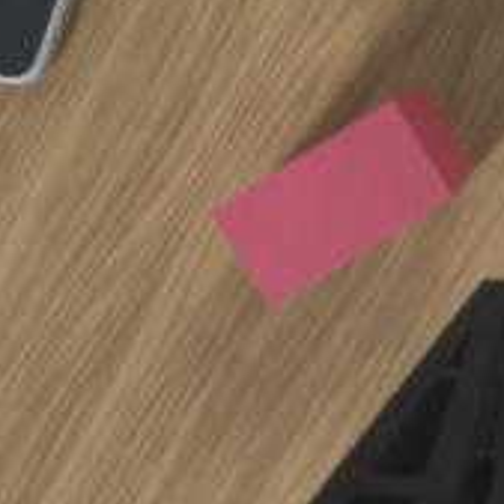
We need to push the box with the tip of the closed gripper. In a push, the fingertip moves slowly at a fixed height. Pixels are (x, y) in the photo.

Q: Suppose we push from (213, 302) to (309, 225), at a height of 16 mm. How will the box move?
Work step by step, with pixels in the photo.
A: In the photo, it goes mostly right.
The center of mass is at (353, 189). Projected to the push's height, it's at (361, 183).
The push's line passes through the center of mass.
Pushing right, through the center of mass, slides it with almost no turn.
Answer: It slides along with almost no turn.
